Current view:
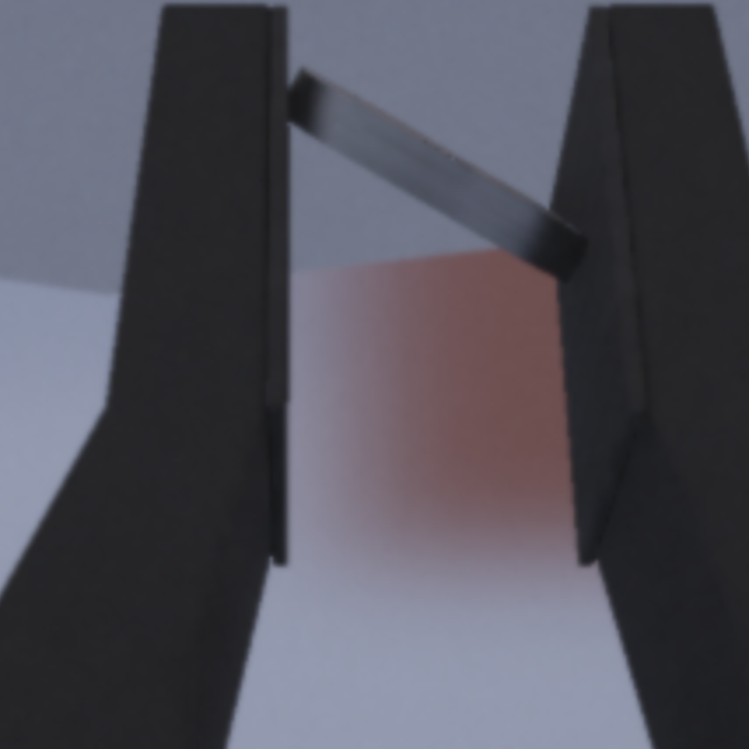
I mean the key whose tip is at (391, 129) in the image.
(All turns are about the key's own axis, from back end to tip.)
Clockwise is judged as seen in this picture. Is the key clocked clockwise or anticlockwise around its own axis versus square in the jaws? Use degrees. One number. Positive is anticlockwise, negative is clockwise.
-30
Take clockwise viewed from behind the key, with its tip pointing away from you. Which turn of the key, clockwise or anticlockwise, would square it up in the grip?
anticlockwise
